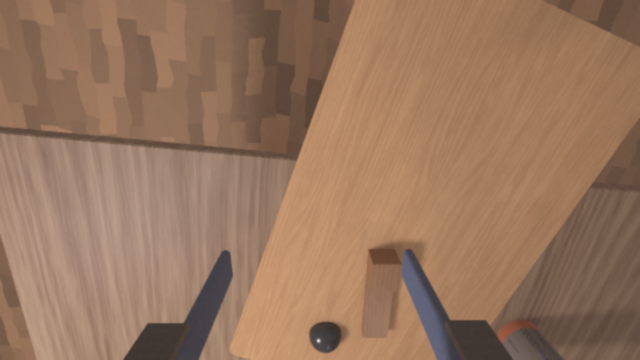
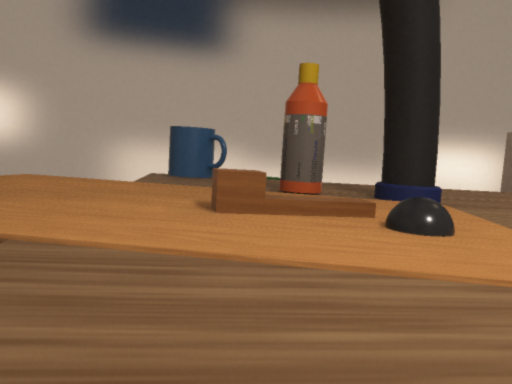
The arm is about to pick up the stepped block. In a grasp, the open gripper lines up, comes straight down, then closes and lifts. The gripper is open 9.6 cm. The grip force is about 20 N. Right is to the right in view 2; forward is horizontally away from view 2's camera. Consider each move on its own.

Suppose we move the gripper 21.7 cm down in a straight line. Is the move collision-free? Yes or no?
No

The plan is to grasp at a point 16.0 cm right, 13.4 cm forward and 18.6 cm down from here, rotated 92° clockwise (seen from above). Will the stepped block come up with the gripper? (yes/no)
no

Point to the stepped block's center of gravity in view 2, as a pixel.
[275, 198]

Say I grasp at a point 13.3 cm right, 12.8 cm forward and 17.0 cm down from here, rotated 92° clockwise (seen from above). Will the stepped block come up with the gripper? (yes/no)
no

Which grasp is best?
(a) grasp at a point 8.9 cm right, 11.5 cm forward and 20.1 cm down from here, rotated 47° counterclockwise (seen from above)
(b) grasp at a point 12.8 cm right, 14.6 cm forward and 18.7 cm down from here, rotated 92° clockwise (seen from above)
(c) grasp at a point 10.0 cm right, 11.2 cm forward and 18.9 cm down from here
(c)

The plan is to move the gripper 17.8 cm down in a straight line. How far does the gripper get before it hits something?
All the way

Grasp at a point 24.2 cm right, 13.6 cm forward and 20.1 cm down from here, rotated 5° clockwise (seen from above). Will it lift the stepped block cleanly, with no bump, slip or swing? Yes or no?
No

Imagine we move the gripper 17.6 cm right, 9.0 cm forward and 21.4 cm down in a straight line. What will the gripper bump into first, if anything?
The stepped block

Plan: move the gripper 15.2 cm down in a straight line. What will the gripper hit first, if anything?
Nothing
